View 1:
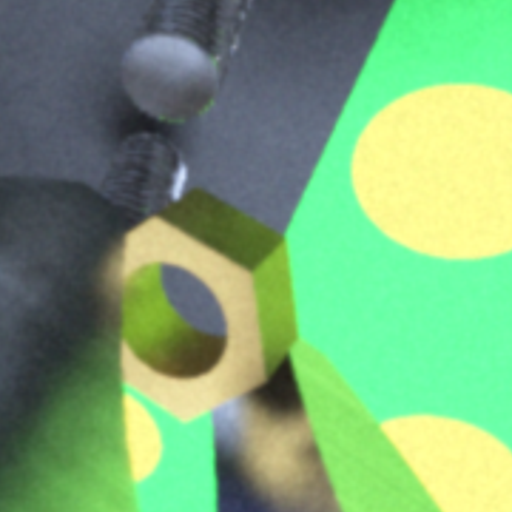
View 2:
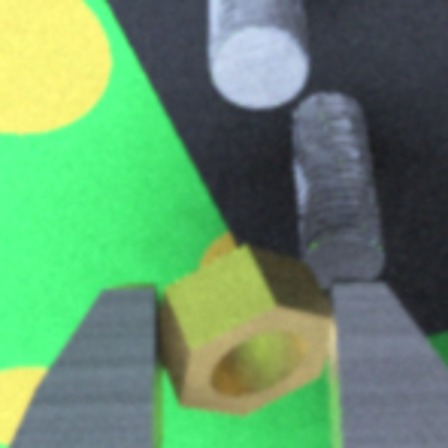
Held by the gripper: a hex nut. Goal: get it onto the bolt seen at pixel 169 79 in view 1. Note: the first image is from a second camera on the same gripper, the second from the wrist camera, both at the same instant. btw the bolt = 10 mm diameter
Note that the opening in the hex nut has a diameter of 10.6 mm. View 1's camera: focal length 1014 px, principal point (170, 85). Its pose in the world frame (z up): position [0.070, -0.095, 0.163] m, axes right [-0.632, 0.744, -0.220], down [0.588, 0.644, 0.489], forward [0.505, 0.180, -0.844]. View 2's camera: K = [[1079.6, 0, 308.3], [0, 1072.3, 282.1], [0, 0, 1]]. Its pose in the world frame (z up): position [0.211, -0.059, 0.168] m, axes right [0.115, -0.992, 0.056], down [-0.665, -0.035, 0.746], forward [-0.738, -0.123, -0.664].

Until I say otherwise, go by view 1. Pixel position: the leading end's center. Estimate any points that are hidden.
(211, 281)
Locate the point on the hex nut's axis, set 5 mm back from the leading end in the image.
(188, 304)
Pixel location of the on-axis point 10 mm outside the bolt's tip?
(143, 135)
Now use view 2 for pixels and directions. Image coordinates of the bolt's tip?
(343, 265)
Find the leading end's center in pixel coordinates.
(230, 302)
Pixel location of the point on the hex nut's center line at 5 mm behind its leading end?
(247, 338)
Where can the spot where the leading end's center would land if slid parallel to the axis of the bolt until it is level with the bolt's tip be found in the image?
(229, 223)
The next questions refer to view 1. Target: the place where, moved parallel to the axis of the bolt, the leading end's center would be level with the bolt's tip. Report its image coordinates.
(233, 204)
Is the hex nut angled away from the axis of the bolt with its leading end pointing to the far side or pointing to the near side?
Far side
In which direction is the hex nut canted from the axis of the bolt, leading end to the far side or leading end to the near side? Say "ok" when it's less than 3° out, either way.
Far side
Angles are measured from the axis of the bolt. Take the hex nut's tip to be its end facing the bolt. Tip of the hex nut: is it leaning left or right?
Right.
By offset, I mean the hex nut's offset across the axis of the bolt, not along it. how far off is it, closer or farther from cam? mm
farther, 11 mm
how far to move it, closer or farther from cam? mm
closer, 11 mm
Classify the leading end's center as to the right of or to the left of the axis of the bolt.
Right
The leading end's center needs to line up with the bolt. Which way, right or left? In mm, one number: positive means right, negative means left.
-10
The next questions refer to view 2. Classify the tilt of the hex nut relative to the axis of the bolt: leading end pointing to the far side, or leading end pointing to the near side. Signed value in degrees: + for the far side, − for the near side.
-5
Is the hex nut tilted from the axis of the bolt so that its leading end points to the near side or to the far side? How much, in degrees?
Near side, 5°
